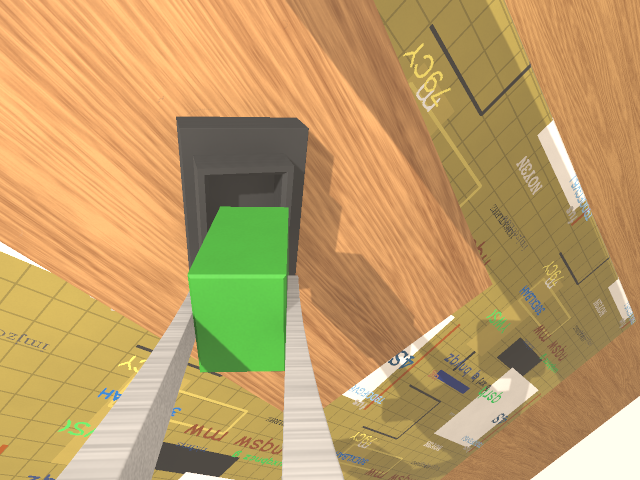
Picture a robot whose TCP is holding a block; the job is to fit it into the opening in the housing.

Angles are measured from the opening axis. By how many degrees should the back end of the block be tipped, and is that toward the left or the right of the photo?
14°, toward the right.
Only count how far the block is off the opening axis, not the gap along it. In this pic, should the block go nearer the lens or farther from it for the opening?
Nearer
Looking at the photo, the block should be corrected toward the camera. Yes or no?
Yes
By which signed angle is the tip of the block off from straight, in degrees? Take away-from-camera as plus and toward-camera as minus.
+13°
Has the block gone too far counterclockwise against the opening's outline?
Yes
